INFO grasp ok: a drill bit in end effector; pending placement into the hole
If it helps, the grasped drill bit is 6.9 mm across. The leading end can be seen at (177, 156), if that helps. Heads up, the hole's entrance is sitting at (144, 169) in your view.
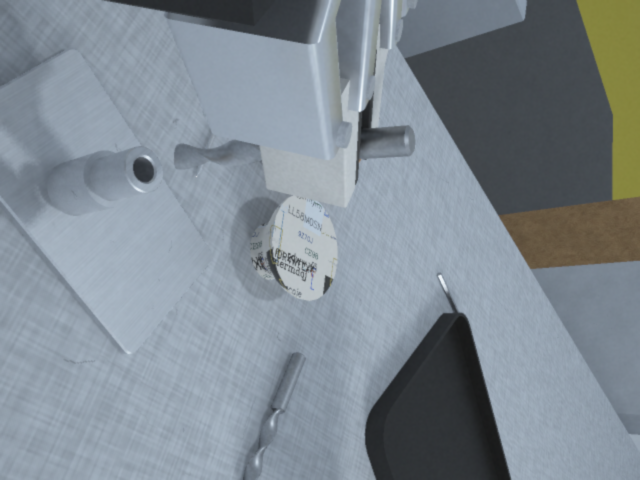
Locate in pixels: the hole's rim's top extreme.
(140, 156)

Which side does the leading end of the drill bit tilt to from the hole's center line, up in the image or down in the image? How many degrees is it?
up, 9°

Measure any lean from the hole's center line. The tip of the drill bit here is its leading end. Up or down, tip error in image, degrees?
Up 9°

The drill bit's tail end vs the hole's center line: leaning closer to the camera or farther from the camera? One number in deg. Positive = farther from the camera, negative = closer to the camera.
+9

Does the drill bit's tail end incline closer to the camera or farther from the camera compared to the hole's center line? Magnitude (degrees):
farther, 9°

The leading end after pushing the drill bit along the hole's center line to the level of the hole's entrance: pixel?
(130, 169)

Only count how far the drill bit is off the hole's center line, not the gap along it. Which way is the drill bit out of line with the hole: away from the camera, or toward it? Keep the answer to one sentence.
It is out of line toward the camera.

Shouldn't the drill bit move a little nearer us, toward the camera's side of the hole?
No

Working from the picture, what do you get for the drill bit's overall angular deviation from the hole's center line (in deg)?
13°
